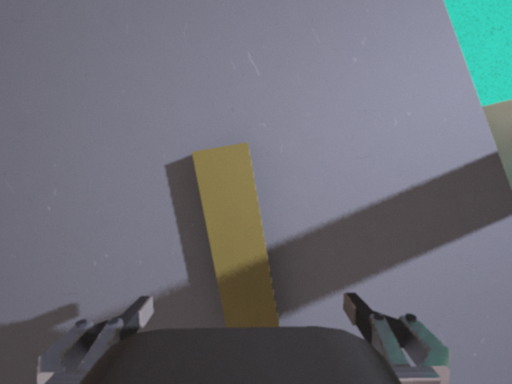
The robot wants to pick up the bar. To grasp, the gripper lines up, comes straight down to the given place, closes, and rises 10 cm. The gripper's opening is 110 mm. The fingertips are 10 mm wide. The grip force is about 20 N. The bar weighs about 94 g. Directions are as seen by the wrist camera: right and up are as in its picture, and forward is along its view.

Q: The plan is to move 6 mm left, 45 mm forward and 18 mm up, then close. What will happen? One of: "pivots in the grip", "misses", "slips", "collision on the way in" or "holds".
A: holds

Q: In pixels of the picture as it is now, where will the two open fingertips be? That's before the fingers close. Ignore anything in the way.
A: (168, 255) and (315, 252)

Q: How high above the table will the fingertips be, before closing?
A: 7 mm
